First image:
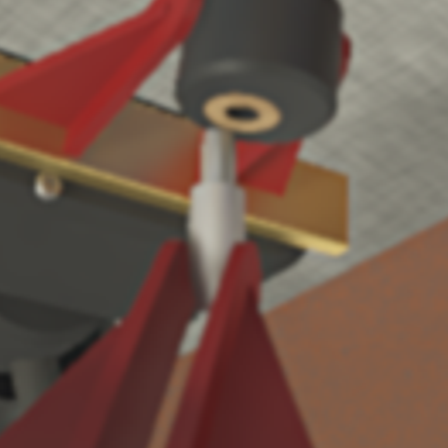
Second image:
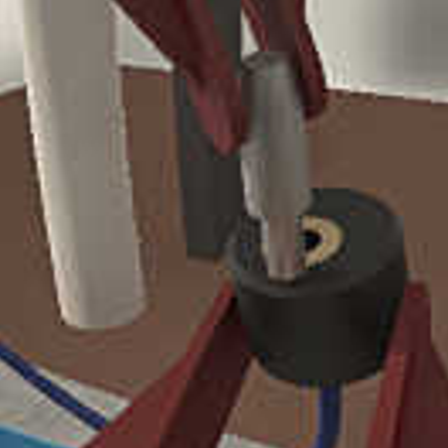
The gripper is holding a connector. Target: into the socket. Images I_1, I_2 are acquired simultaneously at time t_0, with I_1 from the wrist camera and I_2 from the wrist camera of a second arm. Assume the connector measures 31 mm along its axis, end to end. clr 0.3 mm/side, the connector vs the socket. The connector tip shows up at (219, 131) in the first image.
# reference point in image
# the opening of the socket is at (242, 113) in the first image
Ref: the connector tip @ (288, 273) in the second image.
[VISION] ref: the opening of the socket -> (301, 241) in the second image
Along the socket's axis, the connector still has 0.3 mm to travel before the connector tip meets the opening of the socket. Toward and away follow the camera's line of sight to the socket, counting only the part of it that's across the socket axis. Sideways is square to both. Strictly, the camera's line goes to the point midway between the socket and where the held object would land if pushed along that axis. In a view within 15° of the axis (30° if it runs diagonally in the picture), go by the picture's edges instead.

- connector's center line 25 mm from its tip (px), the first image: (216, 277)
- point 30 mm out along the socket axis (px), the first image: (224, 297)
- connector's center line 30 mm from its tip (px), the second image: (265, 66)
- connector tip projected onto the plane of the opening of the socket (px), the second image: (289, 274)
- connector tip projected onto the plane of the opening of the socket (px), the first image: (219, 129)

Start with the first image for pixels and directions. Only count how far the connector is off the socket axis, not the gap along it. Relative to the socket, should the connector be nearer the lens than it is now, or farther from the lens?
Nearer

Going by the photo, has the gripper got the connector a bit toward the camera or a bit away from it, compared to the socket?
A bit away from the camera, 6.9 mm.

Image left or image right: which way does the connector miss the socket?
Image left

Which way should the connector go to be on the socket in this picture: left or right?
right
